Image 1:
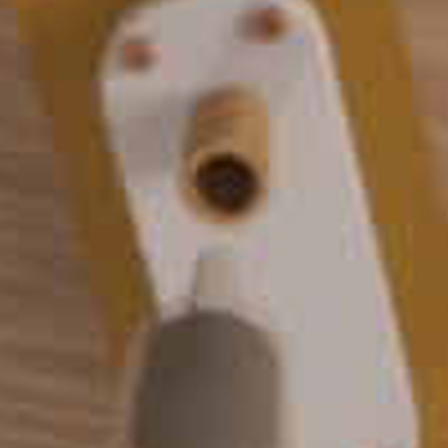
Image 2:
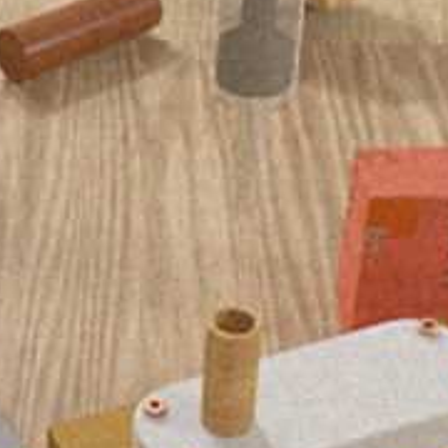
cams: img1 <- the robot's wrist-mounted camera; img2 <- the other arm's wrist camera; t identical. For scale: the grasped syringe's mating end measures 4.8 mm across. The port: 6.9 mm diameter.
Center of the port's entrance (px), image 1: (224, 185)
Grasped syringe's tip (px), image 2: (243, 210)
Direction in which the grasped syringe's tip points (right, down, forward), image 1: [0.00, -0.23, 0.97]
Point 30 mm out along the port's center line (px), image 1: (215, 300)
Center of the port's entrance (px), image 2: (234, 321)
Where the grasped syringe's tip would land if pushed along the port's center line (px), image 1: (224, 185)
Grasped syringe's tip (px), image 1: (218, 266)
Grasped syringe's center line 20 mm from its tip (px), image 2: (252, 97)

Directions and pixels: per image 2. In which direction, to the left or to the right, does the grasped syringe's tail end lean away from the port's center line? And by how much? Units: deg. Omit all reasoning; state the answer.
0°

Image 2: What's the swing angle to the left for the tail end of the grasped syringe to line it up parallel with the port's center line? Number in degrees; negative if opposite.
0
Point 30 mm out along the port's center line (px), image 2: (246, 168)

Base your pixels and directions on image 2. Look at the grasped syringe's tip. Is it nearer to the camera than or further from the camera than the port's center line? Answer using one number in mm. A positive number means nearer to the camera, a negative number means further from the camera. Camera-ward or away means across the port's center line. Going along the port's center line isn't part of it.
0.0
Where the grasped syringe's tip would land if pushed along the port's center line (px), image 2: (234, 321)
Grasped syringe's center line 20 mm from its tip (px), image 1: (209, 363)

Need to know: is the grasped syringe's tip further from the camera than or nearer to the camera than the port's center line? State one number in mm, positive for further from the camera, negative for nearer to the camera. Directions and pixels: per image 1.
0.0
